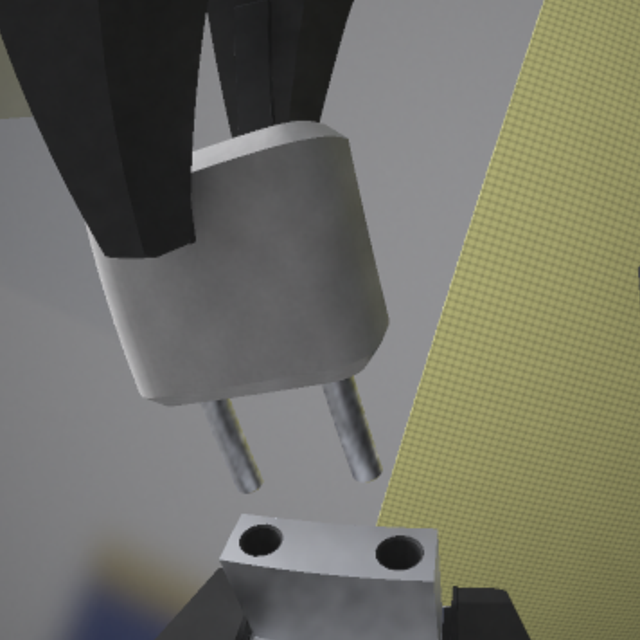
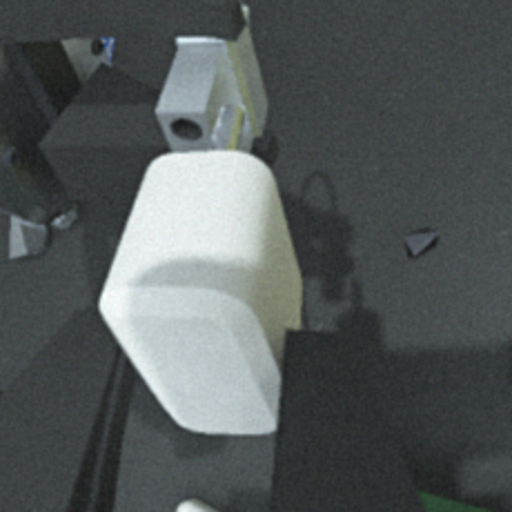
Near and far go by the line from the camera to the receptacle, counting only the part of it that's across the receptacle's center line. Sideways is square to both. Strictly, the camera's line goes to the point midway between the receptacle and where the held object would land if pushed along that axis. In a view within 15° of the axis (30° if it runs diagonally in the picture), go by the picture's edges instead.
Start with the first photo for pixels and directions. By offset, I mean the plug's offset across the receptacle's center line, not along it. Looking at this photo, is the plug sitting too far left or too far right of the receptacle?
It's sitting too far left.
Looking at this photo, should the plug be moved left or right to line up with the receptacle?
It should be moved right.
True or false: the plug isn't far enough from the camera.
False
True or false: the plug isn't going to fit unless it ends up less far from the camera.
True
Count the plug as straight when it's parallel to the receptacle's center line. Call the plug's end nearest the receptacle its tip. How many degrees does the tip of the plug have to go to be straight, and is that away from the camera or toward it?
8°, away from the camera
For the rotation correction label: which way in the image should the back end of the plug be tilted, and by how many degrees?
Right, 9°
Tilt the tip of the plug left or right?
Left
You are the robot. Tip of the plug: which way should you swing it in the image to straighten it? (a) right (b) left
b
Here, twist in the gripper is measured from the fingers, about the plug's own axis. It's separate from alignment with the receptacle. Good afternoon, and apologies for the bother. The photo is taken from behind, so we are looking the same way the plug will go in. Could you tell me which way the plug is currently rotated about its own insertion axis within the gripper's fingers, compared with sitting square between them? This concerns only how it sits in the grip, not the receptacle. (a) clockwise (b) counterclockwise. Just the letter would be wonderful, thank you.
b
